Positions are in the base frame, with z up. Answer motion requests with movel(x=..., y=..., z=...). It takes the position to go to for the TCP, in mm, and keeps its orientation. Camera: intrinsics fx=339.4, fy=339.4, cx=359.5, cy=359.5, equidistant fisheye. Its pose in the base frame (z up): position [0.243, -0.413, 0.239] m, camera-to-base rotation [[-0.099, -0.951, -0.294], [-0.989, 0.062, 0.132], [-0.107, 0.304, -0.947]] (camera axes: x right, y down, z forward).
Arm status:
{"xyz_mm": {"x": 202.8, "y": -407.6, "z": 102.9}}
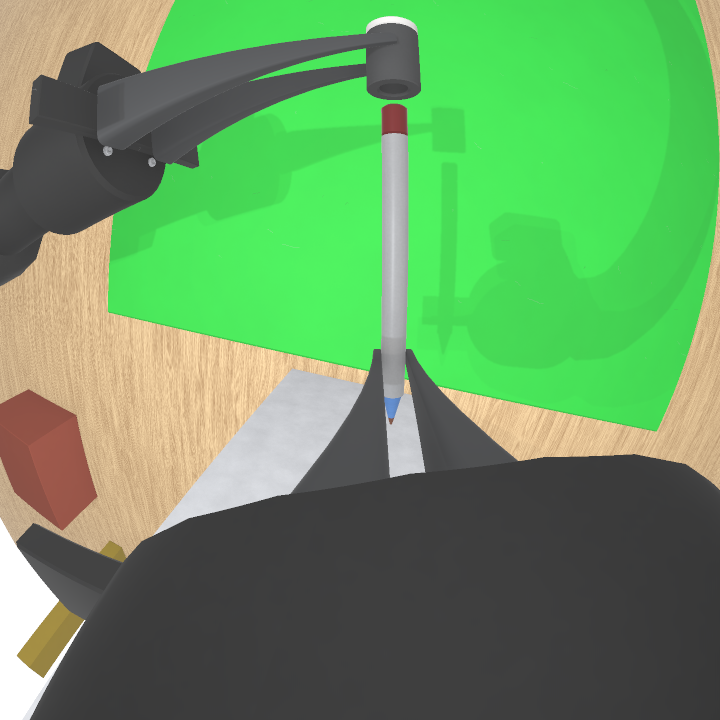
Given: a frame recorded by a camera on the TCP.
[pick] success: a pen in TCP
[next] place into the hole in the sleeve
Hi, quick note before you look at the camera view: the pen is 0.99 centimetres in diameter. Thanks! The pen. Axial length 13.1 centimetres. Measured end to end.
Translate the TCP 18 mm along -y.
movel(x=202.8, y=-425.6, z=102.9)
